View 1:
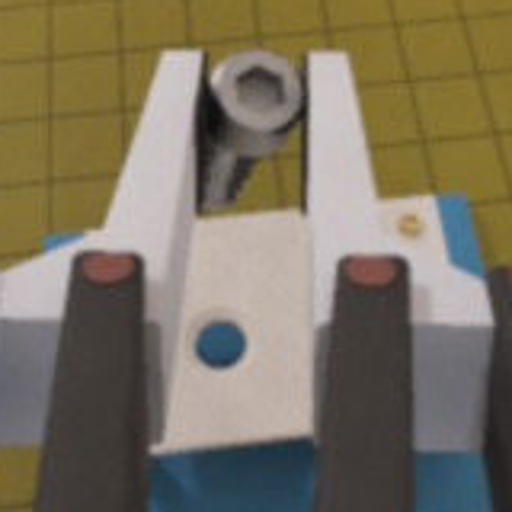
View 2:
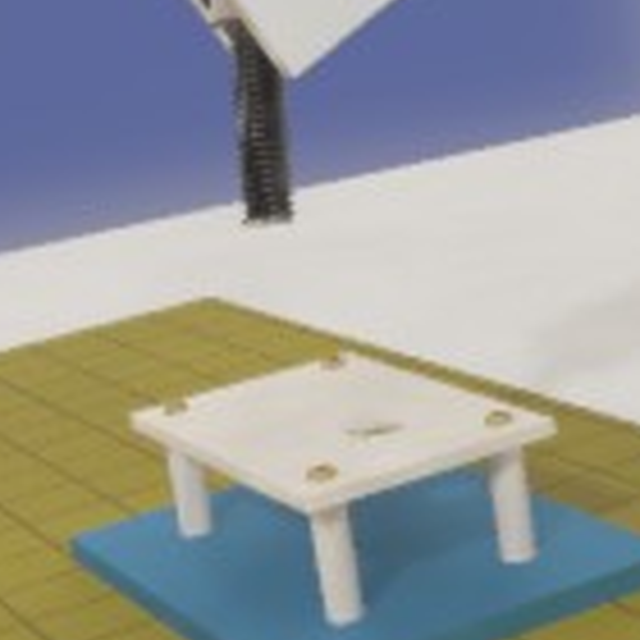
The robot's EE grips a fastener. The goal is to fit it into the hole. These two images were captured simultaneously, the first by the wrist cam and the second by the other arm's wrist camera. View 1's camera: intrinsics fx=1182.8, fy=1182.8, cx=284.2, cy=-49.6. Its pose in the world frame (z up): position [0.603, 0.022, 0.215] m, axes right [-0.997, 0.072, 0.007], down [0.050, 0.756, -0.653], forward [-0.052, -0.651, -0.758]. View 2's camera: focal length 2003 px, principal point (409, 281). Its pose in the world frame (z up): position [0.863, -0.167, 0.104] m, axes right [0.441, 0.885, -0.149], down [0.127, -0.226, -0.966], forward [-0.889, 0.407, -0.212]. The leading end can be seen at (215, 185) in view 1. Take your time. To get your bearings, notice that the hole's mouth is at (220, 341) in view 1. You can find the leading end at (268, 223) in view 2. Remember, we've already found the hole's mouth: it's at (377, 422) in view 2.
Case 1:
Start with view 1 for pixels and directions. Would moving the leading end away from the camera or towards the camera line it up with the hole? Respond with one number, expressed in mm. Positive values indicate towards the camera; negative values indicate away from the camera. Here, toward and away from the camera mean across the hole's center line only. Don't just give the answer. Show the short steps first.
View 1: leading end at (215, 185), hole at (220, 341)
View 2: leading end at (268, 223), hole at (377, 422)
Let g be the gap along the axis, d the offset away from view 1's camera, and s the offset to the right in view 1
s ≈ 1.2 mm
In view 1 it looks 22.5 mm out along the axis: 0.38 g + 0.92 d - 0.01 s = 22.5
In view 2 it looks 29.6 mm out along the axis: 0.96 g - 0.12 d + 0.25 s = 29.6
Solving: g = 31.9 mm, d = 11.3 mm
Answer: 11.3
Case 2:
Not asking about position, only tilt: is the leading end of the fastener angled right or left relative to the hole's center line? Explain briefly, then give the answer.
Leading end at (215, 185)
30 mm back along its center line: (251, 107)
If it were straight, that would be at (207, 71)
The difference has a component of 41.3 px right
At about 7.6 px/mm, that's 41.3 / 7.6 = 5.4 mm
Its top leans asin(5.4 / 30) = 10° that way, so its leading end points left
Answer: left
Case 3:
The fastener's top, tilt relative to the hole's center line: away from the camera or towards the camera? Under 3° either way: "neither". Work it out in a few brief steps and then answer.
Leading end at (215, 185)
30 mm back along its center line: (251, 107)
If it were straight, that would be at (207, 71)
The difference has a component of 35.5 px towards the camera
At about 6.32 px/mm, that's 35.5 / 6.32 = 5.6 mm
Its top leans asin(5.6 / 30) = 11° that way, so its leading end points away from the camera
Answer: towards
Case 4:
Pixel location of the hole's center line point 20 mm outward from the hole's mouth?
(216, 288)
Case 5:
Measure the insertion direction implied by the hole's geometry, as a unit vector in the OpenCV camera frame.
[-0.01, 0.65, 0.76]
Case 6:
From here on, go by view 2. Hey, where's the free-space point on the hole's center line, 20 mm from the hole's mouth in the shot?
(356, 288)
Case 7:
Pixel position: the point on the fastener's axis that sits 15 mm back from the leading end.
(261, 116)
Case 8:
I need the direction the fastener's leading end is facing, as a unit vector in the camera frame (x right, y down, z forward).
[0.07, 1.00, -0.04]
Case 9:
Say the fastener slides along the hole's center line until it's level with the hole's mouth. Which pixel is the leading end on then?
(305, 441)
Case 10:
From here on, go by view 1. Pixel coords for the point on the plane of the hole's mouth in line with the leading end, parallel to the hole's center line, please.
(222, 278)
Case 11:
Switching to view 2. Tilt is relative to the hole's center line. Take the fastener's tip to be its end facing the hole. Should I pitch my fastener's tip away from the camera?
Yes.
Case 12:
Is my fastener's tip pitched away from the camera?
No.
